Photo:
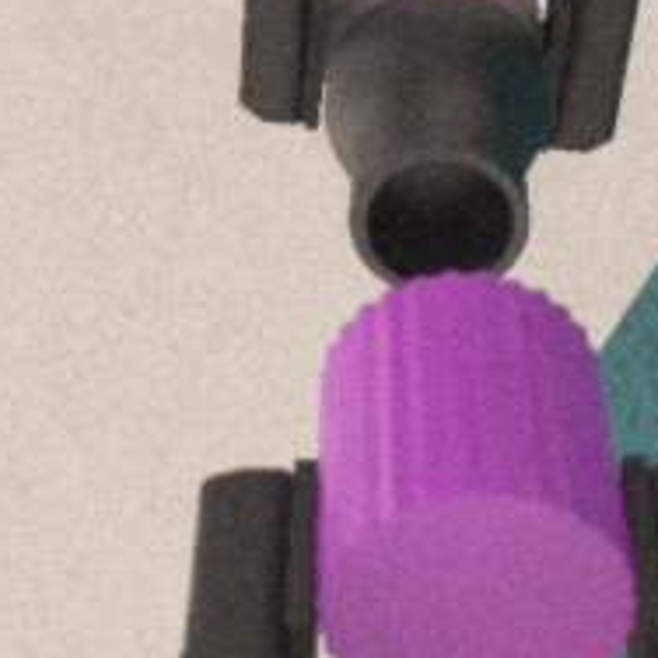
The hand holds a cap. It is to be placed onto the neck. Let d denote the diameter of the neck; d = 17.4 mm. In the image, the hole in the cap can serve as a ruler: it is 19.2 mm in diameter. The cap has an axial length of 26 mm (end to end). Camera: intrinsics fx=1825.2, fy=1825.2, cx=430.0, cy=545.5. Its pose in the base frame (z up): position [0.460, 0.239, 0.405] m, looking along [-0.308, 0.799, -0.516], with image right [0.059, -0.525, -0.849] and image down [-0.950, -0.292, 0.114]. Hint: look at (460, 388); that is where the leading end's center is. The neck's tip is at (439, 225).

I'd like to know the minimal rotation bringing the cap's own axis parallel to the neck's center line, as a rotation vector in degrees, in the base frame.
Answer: [-1, 0, 0]
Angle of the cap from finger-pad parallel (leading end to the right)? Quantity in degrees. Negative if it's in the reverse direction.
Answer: -1
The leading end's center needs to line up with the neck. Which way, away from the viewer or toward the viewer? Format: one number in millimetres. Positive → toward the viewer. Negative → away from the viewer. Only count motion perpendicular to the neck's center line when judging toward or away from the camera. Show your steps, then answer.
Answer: Leading end at (460, 388), neck at (439, 225)
Gap along the axis ≈ 30.2 mm
Pushed straight on, it lands at (452, 187)
Its miss has a component of 37.2 px toward the viewer
Scale that way ≈ 9.04 px/mm
Offset = 37.2 / 9.04 = 4.1 mm
Answer: -4.1
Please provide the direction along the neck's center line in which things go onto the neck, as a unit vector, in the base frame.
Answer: [0.43, 0.79, -0.44]
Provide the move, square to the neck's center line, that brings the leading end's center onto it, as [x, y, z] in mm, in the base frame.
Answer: [-3.8, 2.0, -0.1]
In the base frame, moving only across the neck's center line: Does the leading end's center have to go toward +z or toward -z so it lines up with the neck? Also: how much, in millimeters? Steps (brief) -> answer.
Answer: Move to the right ≈ -1.3 mm, along [0.10, -0.53, -0.84]
Move away from the viewer ≈ 4.1 mm, along [-0.90, 0.32, -0.30]
z: -1.3 × -0.84 + 4.1 × -0.3 = -0.1 mm
Answer: -z, 0.1 mm
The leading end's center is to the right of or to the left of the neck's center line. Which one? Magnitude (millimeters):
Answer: right, 1.3 mm
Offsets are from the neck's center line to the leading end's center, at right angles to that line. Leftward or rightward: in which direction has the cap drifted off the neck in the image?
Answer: Rightward
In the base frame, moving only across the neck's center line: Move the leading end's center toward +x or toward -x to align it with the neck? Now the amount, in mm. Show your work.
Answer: Move to the right ≈ -1.3 mm, along [0.10, -0.53, -0.84]
Move away from the viewer ≈ 4.1 mm, along [-0.90, 0.32, -0.30]
x: -1.3 × 0.1 + 4.1 × -0.9 = -3.8 mm
Answer: -x, 3.8 mm
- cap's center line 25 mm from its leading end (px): (476, 604)
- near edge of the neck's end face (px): (436, 145)
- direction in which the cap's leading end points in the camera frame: [-0.03, -0.68, 0.73]
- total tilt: 1°
